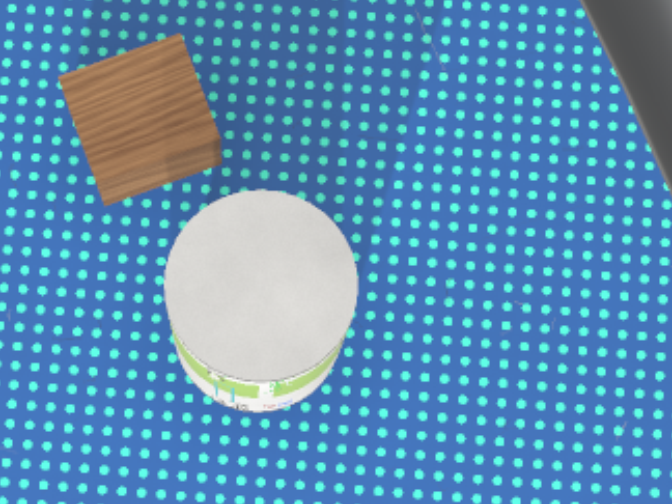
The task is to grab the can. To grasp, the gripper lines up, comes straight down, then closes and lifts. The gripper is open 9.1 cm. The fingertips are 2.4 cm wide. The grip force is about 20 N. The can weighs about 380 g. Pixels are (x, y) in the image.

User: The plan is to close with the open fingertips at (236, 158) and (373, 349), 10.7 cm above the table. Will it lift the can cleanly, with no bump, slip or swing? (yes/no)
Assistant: yes
